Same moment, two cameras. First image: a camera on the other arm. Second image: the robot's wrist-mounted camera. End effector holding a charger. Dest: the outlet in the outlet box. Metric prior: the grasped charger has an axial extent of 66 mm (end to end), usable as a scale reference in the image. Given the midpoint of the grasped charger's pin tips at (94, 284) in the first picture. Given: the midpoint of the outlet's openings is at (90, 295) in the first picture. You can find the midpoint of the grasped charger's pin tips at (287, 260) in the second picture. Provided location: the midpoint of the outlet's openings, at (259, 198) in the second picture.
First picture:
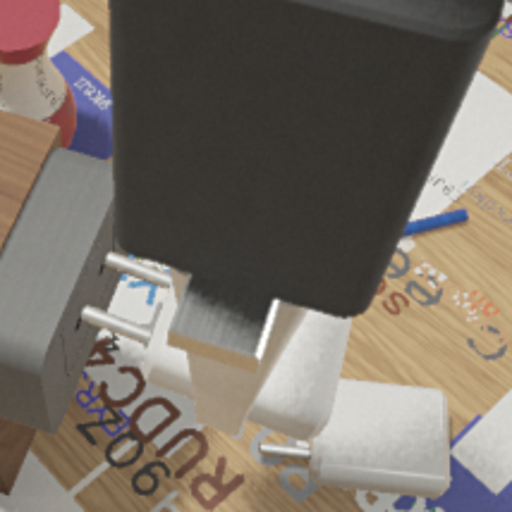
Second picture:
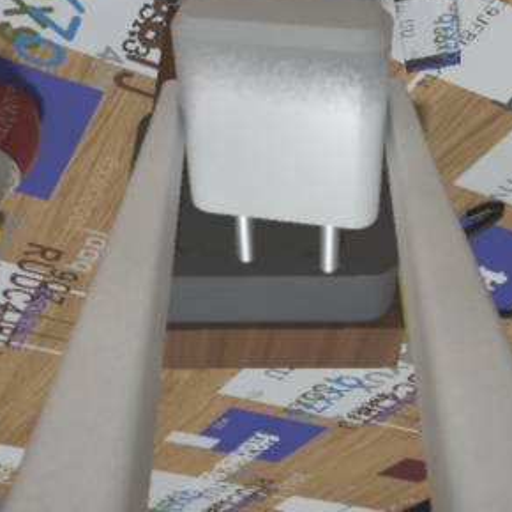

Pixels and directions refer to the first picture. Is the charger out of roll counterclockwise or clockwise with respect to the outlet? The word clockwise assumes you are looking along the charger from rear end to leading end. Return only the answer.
clockwise

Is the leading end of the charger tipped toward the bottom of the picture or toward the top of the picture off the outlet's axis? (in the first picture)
up

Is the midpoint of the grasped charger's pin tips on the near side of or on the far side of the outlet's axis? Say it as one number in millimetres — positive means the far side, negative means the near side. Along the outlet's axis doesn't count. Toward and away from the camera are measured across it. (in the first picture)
-21.6

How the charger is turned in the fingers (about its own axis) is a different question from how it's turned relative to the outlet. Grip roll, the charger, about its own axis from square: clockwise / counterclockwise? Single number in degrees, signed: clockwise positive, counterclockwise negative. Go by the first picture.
9.9

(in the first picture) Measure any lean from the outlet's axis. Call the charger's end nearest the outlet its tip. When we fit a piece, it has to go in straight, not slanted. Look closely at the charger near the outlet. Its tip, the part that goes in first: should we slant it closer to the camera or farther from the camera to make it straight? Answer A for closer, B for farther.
B

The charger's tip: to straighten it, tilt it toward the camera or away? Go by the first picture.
Away, by 8.1°.

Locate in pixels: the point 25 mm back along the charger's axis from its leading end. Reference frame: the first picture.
(184, 318)

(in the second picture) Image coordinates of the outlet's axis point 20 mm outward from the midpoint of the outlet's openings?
(257, 147)

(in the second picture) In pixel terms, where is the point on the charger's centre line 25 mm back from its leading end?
(285, 180)

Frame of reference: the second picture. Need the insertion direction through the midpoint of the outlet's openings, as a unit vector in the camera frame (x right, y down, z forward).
[0.03, 0.70, 0.71]

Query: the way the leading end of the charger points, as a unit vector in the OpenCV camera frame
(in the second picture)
[0.03, 0.80, 0.59]

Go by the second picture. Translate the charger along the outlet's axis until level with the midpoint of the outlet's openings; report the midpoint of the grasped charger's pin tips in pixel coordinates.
(287, 271)

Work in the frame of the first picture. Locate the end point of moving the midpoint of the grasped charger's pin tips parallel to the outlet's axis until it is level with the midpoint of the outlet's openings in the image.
(78, 279)

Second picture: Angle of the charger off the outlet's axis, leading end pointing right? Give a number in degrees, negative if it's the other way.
0.1
